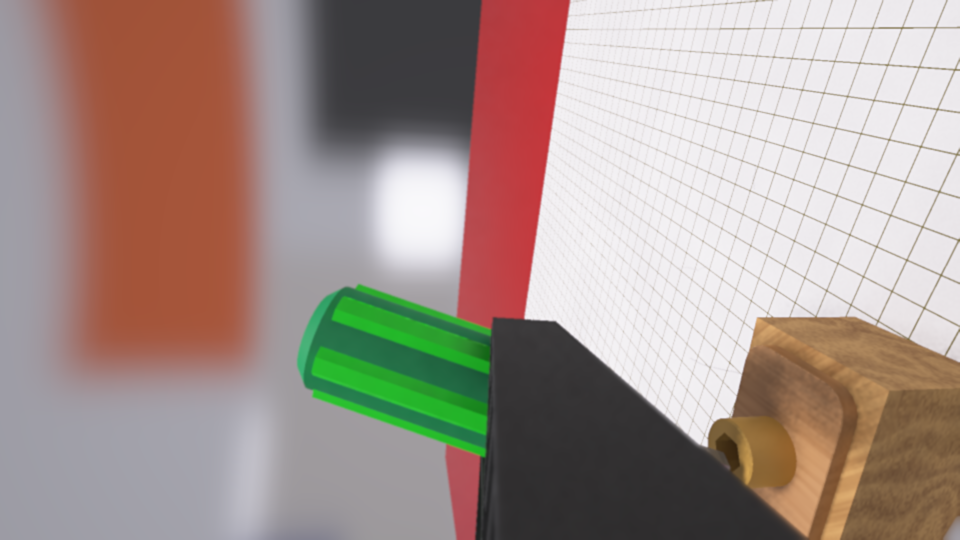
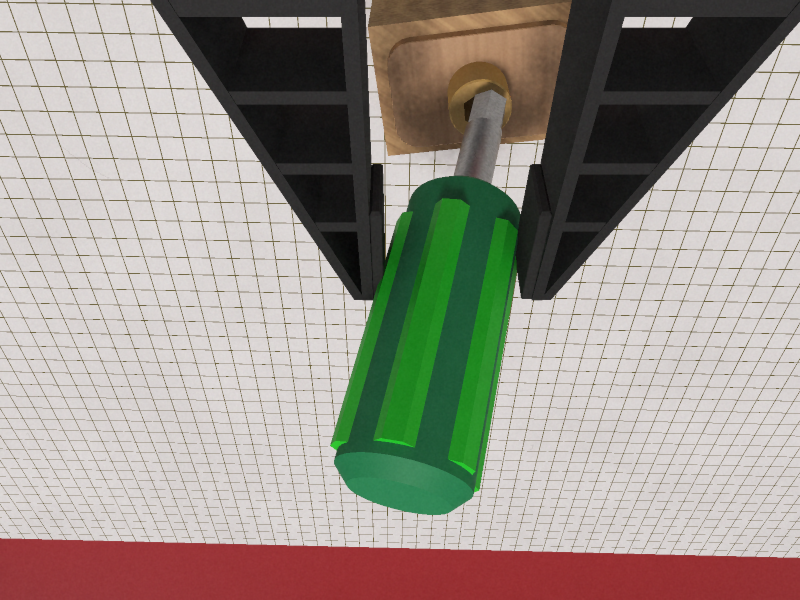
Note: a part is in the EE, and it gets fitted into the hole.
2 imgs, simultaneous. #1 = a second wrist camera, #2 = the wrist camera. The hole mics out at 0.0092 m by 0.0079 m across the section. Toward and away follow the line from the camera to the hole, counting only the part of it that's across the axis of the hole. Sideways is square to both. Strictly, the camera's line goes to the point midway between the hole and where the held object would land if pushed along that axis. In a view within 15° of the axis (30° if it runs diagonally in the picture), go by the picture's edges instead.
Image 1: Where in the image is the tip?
(720, 472)
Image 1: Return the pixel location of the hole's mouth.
(727, 453)
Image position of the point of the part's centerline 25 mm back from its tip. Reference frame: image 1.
(615, 435)
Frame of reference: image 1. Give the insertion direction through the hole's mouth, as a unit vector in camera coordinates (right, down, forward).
[0.98, 0.01, 0.19]
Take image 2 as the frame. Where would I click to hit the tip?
(490, 102)
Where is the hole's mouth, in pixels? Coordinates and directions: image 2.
(480, 110)
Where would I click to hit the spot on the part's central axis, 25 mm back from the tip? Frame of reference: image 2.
(472, 179)
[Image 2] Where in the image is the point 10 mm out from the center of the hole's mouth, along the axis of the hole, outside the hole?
(483, 129)
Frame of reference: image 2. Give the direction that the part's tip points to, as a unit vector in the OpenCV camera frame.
[0.23, -0.84, 0.50]
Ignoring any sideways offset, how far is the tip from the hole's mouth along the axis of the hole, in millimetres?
3.5 mm
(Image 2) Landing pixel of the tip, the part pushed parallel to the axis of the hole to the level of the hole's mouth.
(489, 96)
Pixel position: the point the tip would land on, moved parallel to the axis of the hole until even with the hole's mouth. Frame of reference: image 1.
(734, 471)
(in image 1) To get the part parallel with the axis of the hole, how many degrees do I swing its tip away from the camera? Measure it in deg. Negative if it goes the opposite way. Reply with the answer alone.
3
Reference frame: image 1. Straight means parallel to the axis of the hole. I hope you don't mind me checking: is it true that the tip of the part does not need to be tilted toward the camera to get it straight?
Yes
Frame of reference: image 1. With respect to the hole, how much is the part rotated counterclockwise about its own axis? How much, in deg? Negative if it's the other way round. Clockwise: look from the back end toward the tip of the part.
-7
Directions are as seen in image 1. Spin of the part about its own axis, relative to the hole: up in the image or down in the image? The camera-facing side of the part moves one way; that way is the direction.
down
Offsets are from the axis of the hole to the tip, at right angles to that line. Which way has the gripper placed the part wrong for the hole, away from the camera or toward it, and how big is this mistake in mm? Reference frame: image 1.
Toward the camera, 1.2 mm.
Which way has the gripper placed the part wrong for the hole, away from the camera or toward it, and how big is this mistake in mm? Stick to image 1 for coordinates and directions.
Toward the camera, 1.2 mm.
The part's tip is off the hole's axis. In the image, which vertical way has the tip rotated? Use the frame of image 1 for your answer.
Down
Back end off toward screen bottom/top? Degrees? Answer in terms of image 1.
Toward screen top, 21°
